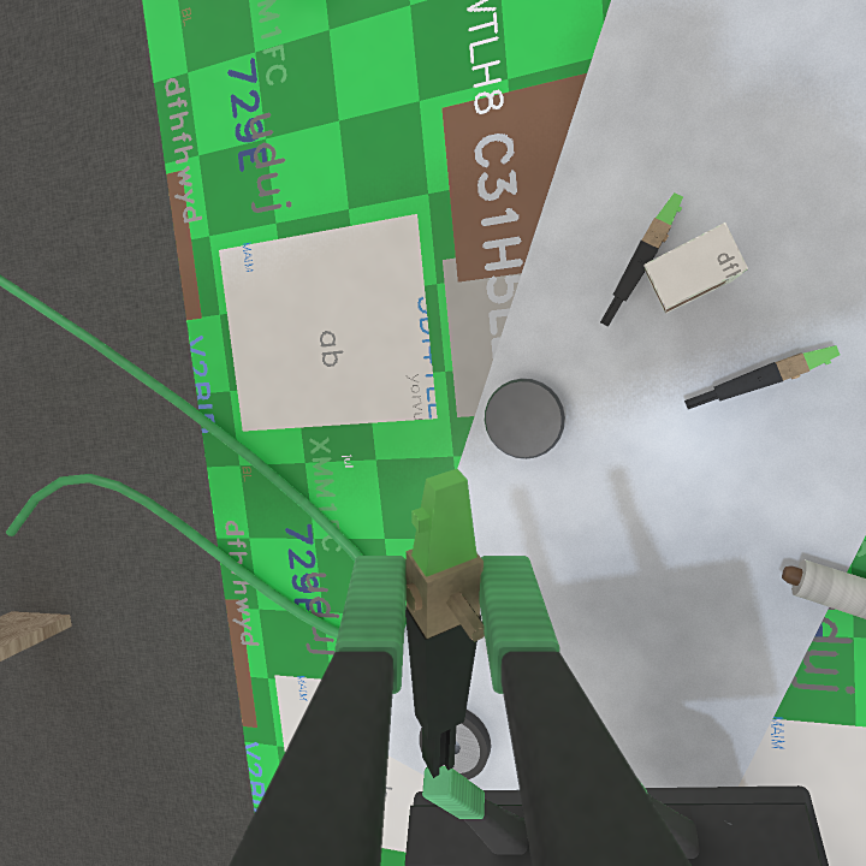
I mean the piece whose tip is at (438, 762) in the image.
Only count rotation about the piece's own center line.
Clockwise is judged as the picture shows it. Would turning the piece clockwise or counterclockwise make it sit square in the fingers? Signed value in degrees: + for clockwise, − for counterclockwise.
27

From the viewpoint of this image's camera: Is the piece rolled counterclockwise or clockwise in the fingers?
counterclockwise

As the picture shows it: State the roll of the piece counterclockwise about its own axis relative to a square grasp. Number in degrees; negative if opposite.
27
